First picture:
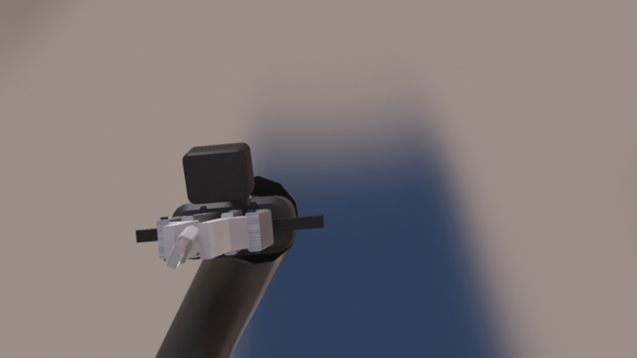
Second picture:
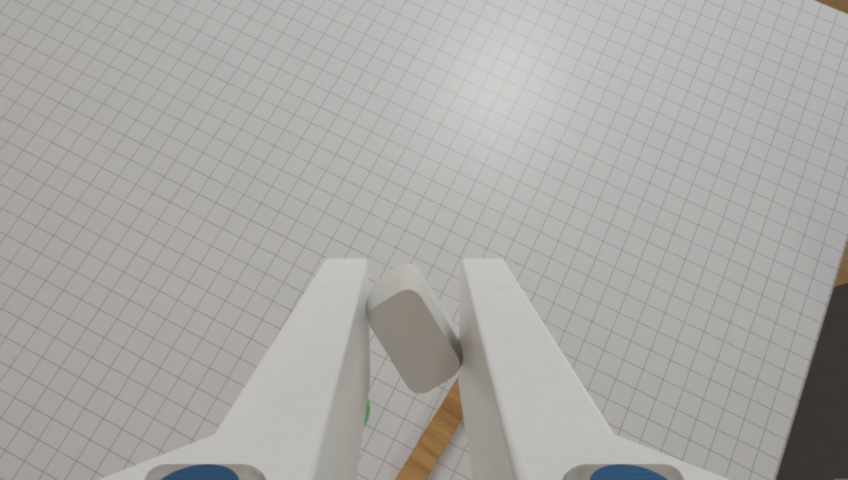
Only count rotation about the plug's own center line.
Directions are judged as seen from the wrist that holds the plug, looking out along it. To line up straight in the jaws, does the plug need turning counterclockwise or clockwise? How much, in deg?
Clockwise, 31°
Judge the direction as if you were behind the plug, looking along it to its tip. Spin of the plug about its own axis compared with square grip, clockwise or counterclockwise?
Counterclockwise
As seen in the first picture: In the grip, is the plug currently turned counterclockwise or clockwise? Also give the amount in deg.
Clockwise, 31°
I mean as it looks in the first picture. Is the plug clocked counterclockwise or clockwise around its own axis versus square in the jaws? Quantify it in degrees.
Clockwise, 31°
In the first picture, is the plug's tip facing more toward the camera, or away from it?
Toward
